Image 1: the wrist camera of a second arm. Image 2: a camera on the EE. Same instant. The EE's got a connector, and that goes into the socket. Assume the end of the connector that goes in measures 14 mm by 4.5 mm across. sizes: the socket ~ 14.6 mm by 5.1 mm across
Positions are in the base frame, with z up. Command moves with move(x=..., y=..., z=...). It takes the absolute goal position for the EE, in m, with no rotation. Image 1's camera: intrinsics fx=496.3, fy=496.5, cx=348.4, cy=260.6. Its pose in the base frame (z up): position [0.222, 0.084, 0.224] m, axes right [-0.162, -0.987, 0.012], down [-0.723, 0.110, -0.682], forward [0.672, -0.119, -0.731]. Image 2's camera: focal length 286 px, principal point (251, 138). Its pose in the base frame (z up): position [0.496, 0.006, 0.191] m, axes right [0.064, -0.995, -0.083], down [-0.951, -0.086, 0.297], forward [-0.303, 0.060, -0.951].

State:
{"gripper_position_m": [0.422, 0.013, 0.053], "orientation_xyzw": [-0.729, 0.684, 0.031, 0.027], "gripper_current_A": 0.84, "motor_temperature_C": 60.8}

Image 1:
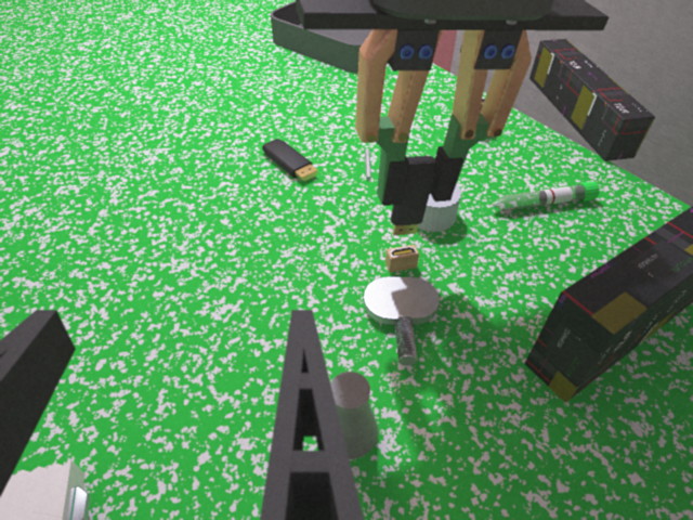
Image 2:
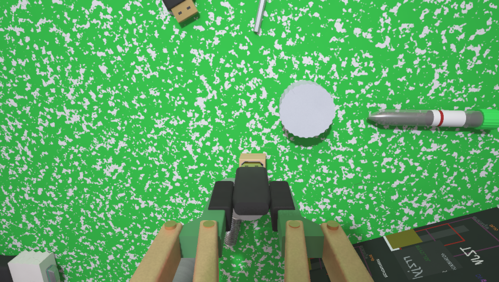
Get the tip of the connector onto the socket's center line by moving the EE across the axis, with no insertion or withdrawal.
move(x=0.418, y=0.013, z=0.053)

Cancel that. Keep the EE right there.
move(x=0.422, y=0.013, z=0.053)
